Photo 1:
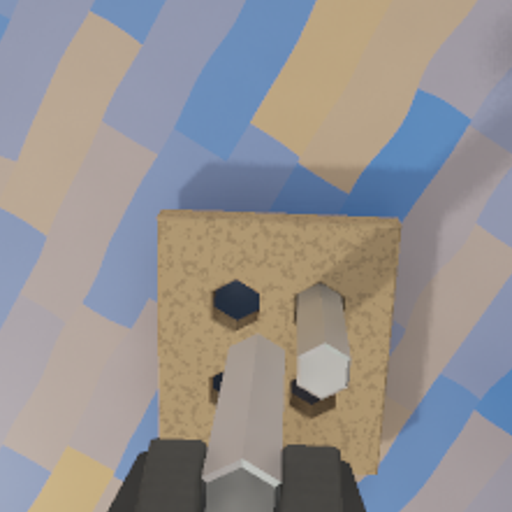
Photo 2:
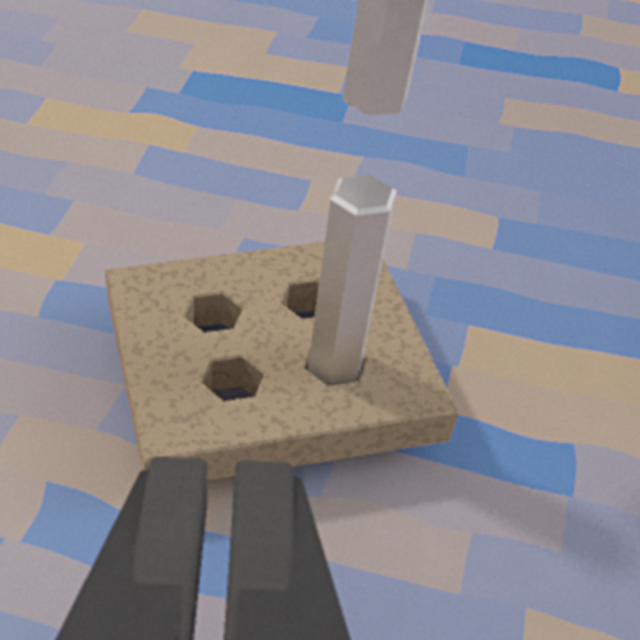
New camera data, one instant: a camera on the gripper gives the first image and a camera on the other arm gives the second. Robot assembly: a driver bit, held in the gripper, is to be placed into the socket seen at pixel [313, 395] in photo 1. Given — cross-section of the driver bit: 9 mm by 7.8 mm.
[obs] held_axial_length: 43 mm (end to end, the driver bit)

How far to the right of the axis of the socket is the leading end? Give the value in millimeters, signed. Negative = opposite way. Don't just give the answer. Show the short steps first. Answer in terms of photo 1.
Leading end at (256, 362), socket at (313, 395)
Gap along the axis ≈ 38.9 mm
Pushed straight in, it lands at (264, 288)
Its miss has a component of 50.4 px left
Scale that way ≈ 5.48 px/mm
Offset = 50.4 / 5.48 = 9.2 mm
Final answer: -9.2
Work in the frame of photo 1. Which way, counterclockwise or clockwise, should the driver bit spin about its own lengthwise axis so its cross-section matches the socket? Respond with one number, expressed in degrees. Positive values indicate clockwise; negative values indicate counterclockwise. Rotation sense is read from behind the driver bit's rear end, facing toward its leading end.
-1
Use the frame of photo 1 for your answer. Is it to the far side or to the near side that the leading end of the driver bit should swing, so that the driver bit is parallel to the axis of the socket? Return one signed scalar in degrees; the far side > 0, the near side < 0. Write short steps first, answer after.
If it were straight, the driver bit would be seen about 20° from end-on
It's seen about 19° from end-on
Its rear end leans 20 - 19 = 1° to the near side, so its leading end points to the far side
Final answer: -1
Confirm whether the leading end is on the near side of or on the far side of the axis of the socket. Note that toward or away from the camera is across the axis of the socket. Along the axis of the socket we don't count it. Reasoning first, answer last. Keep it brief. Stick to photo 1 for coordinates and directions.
Photo 1: leading end at (256, 362), socket at (313, 395)
Photo 2: leading end at (374, 100), socket at (233, 377)
Let g be the gap along the axis, d the offset away from photo 1's camera, and s the offset to the right in photo 1
s ≈ -9.2 mm
In photo 1 it looks -4.9 mm out along the axis: 0.37 g + 0.93 d + 0.07 s = -4.9
In photo 2 it looks 37.0 mm out along the axis: 0.68 g - 0.21 d - 0.71 s = 37.0
Solving: g = 38.6 mm, d = -20.0 mm
Final answer: near side
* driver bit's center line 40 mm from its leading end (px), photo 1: (241, 489)
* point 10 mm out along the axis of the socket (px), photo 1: (314, 416)
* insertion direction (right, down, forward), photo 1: [0.06, -0.40, 0.91]
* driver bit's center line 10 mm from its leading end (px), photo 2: (388, 26)
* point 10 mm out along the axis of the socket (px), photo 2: (235, 331)
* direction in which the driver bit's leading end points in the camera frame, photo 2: [-0.04, 0.63, 0.78]
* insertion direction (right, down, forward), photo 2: [-0.01, 0.62, 0.78]
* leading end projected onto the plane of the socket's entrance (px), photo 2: (339, 316)
